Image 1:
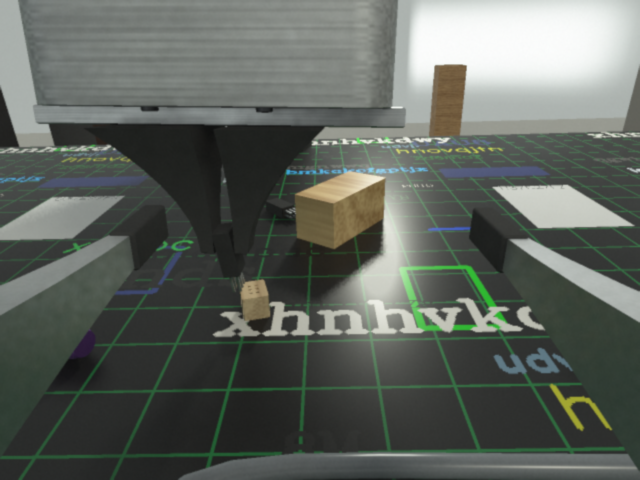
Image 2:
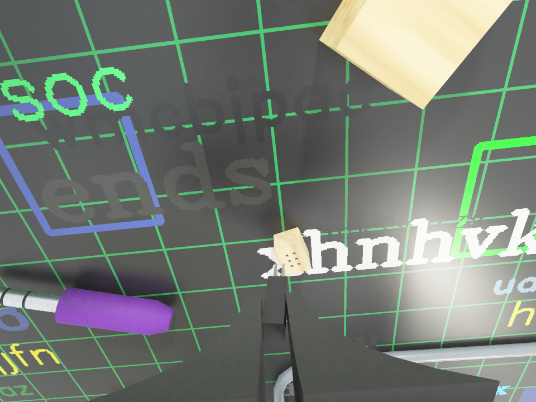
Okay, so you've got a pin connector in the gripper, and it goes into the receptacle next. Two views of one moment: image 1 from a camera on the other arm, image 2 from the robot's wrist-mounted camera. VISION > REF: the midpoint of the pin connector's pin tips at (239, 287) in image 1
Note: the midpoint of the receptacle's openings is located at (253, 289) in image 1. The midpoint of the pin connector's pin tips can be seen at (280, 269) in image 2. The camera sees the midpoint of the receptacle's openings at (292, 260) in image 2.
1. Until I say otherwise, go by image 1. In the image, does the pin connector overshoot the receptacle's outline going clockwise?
Yes.
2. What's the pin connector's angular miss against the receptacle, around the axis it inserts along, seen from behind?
19 degrees clockwise
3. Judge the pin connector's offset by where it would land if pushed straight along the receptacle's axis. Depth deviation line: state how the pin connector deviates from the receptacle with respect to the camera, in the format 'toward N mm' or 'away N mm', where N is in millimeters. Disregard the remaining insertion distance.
toward 1 mm
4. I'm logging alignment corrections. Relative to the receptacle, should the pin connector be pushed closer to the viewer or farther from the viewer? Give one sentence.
It should be pushed farther from the viewer.
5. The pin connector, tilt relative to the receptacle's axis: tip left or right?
Right
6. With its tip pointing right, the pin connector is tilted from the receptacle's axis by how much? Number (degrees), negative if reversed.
7
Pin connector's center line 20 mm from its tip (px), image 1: (226, 239)
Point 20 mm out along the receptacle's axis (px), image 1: (248, 240)
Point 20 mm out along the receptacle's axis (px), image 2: (298, 306)
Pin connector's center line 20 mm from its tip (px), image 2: (274, 318)
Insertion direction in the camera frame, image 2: [-0.01, -0.51, 0.86]
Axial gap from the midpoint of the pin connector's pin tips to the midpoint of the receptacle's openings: 2 mm
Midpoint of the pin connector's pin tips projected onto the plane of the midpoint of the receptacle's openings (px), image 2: (279, 265)
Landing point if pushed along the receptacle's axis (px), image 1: (239, 292)
